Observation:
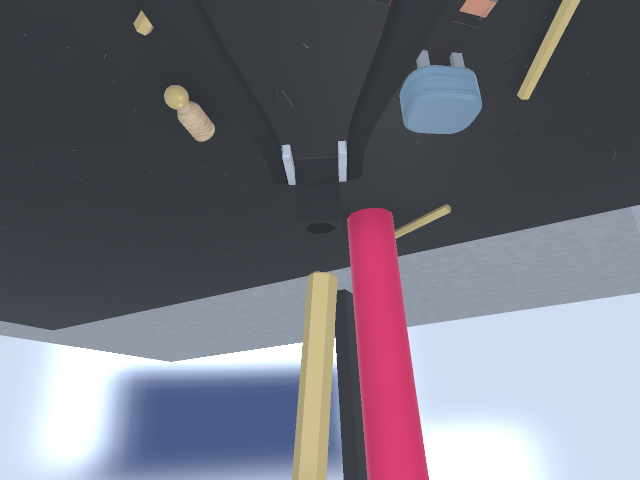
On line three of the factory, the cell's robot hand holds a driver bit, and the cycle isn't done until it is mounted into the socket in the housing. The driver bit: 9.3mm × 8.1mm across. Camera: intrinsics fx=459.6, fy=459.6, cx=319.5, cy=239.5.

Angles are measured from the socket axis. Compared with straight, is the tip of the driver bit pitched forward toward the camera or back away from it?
The tip is pitched forward toward the camera.

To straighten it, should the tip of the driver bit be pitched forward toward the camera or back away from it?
The tip should be pitched back away from the camera.

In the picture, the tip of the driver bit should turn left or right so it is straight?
left

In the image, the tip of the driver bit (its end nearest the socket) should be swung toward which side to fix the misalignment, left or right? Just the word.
left

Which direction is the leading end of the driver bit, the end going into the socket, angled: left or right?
right
